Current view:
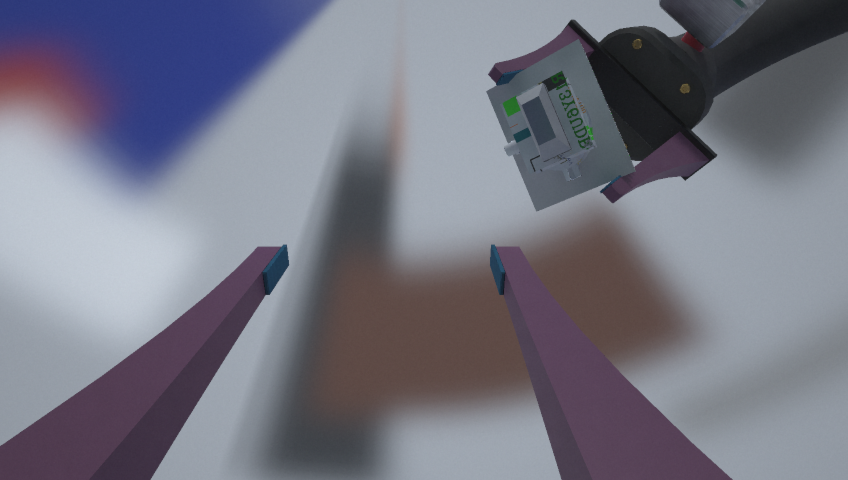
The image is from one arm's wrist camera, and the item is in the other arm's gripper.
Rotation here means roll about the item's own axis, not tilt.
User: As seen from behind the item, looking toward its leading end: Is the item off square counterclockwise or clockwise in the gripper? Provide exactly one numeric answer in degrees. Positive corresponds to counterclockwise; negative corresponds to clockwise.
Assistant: 19.9
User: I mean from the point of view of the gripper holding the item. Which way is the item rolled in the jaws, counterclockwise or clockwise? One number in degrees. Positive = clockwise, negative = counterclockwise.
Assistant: -19.9
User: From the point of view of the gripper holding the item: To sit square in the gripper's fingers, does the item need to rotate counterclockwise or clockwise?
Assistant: clockwise
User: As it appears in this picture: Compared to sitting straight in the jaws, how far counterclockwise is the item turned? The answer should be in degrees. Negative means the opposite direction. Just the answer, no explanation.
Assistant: -19.9
